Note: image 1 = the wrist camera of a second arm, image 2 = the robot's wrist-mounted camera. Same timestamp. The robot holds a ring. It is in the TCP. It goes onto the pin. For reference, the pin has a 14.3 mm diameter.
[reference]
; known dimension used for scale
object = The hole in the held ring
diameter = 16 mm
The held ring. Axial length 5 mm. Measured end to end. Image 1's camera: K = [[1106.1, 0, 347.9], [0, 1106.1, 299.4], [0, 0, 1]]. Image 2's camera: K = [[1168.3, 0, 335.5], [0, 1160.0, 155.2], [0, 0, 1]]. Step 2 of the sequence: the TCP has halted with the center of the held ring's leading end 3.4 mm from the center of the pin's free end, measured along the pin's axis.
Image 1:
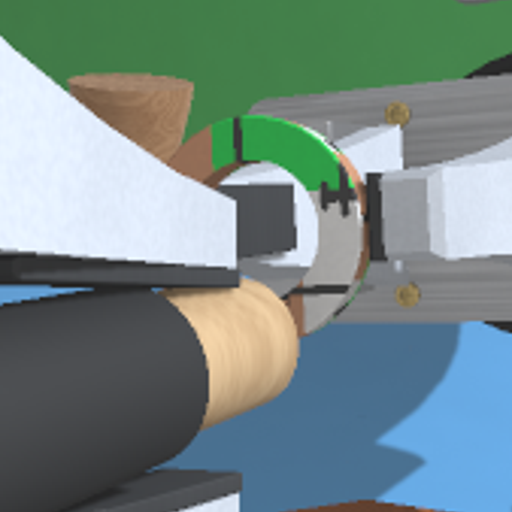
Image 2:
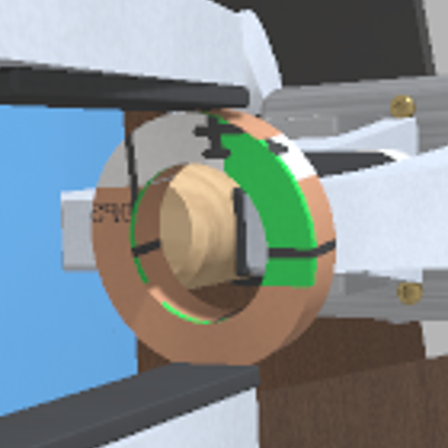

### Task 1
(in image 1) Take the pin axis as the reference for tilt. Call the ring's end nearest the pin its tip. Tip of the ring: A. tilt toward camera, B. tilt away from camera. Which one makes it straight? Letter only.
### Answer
B

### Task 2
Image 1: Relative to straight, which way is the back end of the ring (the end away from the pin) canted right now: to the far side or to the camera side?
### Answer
Far side

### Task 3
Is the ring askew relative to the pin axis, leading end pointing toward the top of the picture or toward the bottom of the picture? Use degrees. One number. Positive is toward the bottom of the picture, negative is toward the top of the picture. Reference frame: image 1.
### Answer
-2

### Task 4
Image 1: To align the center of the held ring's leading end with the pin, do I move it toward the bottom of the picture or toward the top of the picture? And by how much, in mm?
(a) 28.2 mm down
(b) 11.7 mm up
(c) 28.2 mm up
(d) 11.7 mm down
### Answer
d

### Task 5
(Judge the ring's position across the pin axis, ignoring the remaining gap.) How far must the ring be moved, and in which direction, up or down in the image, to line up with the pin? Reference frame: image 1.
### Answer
11.7 mm down
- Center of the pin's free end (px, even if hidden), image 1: (244, 341)
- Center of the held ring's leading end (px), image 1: (250, 232)
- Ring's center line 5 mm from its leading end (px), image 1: (266, 232)
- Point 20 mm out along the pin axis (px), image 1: (321, 317)
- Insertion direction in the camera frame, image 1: [-0.40, 0.11, -0.91]
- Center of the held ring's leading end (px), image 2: (224, 233)
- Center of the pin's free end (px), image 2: (145, 231)
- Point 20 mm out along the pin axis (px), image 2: (22, 245)
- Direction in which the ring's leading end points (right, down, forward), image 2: [0.46, -0.14, 0.88]
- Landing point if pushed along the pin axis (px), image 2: (240, 231)
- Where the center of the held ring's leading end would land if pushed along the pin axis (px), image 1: (235, 233)

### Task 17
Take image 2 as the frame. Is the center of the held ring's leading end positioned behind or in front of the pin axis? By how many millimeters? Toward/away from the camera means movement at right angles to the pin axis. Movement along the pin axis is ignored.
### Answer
In front, 11.7 mm

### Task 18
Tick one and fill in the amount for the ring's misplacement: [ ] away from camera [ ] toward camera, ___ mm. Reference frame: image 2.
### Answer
Toward camera, 11.7 mm
